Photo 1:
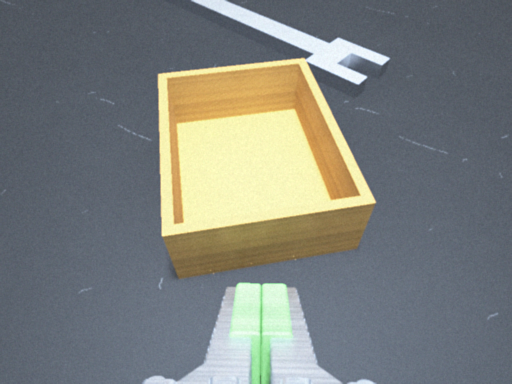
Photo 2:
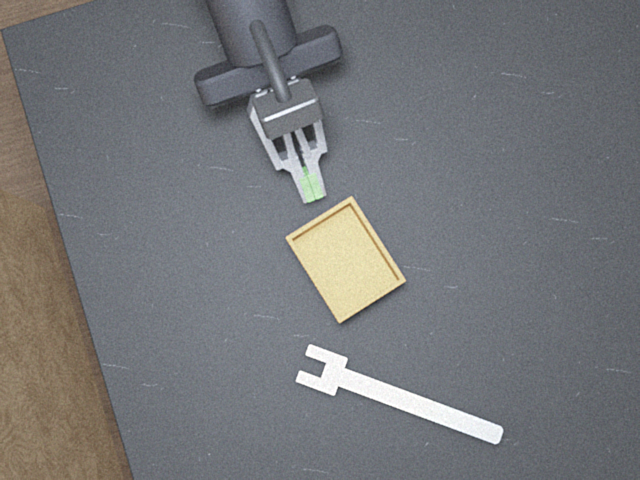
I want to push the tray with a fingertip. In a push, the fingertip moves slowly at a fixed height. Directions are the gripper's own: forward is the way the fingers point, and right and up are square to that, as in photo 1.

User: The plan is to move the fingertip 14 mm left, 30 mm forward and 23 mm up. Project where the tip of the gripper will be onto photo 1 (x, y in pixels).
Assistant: (227, 222)

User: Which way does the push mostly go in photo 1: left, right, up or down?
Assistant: up

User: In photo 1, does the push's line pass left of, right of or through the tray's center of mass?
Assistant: Left of it

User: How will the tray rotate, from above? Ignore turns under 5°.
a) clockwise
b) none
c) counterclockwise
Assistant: a

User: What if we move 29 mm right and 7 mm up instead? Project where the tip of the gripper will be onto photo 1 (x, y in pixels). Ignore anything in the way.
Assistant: (344, 296)

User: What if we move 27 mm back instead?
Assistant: (260, 367)

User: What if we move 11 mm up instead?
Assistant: (261, 282)

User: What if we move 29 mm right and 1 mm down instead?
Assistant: (343, 315)
